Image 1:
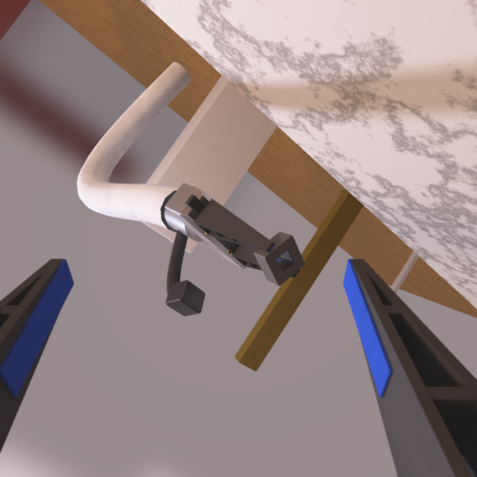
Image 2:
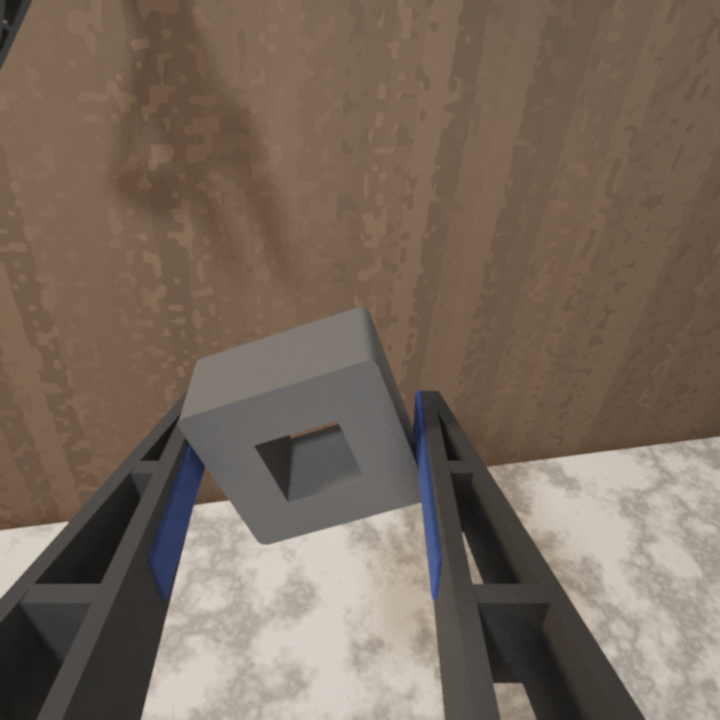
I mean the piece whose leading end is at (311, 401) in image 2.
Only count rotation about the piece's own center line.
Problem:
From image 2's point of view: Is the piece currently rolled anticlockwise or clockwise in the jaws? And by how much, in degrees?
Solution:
Anticlockwise, 19°
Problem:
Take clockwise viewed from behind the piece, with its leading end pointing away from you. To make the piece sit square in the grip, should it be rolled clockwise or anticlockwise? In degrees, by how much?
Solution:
Clockwise, 19°
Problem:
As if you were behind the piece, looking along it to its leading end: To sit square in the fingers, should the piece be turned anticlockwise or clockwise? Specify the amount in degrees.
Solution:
Clockwise, 19°
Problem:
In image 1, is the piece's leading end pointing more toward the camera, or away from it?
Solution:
Toward
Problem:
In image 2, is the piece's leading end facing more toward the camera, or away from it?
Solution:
Away
